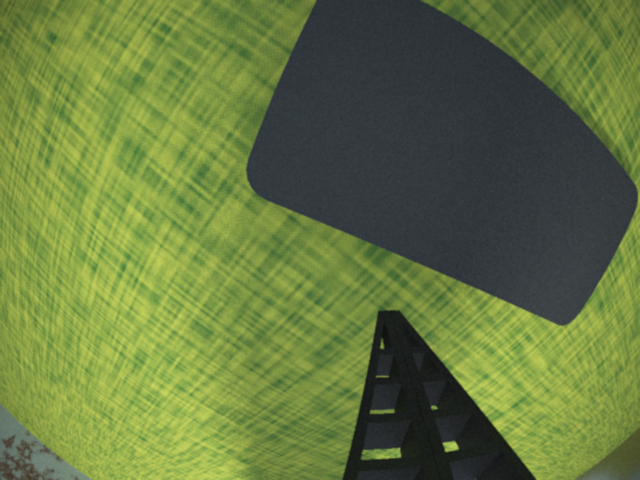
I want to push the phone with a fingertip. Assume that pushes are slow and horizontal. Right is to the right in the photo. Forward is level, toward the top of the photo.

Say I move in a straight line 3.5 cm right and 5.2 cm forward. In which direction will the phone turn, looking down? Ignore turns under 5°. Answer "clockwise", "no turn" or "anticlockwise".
no turn

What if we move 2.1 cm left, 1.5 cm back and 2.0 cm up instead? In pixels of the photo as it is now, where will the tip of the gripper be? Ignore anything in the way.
[330, 383]

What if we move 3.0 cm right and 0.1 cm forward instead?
[460, 311]

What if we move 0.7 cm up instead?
[390, 328]

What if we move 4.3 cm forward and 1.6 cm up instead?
[412, 221]

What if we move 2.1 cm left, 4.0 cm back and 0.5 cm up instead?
[330, 394]
